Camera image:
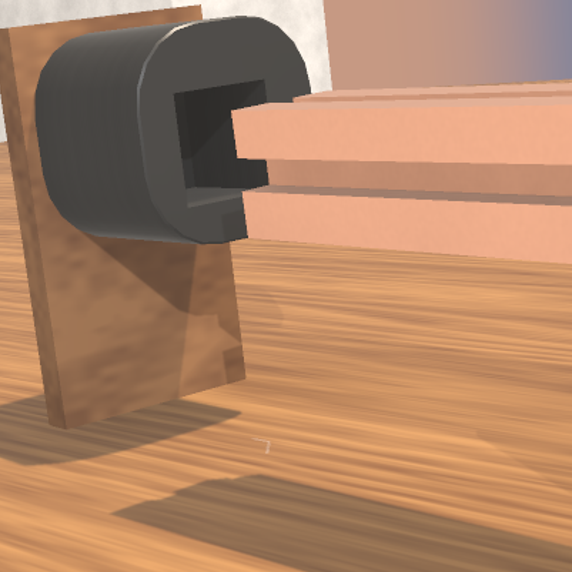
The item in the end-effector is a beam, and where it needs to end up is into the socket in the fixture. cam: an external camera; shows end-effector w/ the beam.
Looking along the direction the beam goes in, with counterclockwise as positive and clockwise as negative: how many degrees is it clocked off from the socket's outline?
2°
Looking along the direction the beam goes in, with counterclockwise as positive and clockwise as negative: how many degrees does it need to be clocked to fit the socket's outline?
-2°
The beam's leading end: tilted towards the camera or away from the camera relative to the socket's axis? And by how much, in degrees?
2 deg towards
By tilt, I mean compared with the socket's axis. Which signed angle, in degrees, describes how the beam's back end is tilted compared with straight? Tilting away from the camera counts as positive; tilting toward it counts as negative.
+2°
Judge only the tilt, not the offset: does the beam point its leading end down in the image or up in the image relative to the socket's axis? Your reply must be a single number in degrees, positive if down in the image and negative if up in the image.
-1
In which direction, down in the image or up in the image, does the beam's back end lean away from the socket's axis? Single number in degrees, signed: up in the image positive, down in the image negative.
-1
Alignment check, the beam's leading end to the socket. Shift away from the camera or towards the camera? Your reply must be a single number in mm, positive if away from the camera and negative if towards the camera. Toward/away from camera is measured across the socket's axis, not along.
10.9
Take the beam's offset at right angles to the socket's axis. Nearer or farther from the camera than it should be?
nearer
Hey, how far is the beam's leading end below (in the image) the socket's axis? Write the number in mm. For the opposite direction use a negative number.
2.6
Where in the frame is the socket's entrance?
(226, 142)
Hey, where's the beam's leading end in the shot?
(288, 163)
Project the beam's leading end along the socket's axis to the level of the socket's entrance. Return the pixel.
(160, 162)
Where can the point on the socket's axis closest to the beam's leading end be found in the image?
(358, 141)
